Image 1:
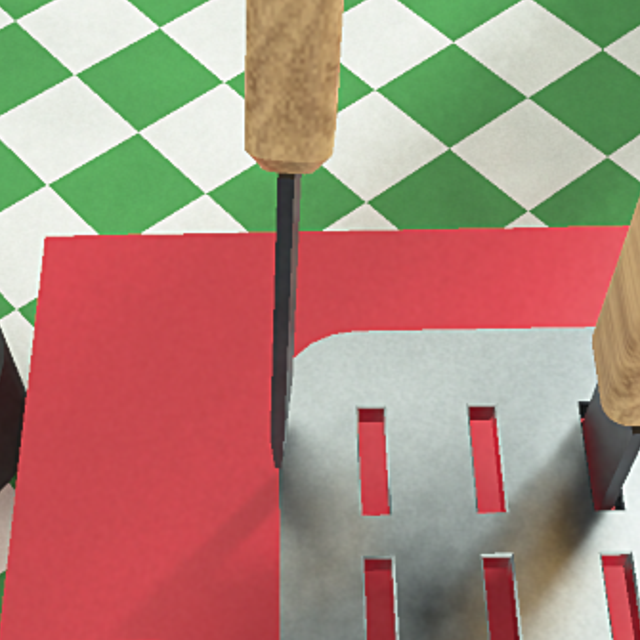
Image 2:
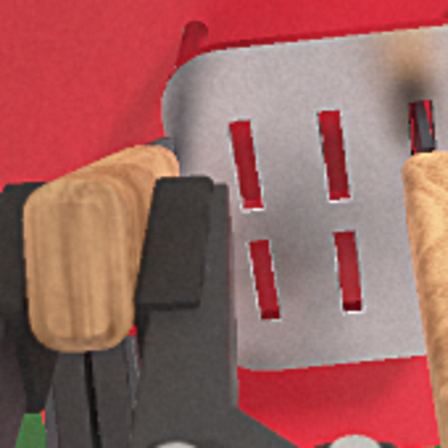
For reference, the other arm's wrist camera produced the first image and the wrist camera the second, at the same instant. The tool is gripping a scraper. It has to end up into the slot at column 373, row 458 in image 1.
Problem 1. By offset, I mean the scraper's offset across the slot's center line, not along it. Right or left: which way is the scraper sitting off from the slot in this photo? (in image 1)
left
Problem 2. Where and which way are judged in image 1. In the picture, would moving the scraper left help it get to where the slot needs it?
No
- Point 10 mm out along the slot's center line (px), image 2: (243, 191)
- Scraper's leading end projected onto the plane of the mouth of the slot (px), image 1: (280, 461)
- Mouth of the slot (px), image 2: (246, 166)
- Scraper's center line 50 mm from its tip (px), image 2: (143, 206)
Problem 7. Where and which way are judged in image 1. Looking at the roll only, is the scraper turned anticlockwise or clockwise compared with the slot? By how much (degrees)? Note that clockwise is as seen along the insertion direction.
Clockwise, 5°
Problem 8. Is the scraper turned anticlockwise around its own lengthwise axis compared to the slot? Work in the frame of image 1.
No
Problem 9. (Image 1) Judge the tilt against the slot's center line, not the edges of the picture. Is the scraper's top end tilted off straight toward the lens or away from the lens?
Away from the lens, 23 degrees.
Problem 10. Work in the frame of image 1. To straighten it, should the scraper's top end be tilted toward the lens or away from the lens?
Toward the lens, 23 degrees.
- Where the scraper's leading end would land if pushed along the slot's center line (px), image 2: (174, 175)
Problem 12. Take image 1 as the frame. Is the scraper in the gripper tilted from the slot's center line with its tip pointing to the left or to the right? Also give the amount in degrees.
Left, 3°
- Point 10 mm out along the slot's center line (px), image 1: (376, 418)
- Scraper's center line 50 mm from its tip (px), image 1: (293, 86)
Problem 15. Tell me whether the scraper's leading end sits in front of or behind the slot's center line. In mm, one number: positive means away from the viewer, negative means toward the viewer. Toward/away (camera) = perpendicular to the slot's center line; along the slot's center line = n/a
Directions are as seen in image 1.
-0.5
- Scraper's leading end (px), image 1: (280, 455)
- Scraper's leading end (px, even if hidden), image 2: (173, 179)
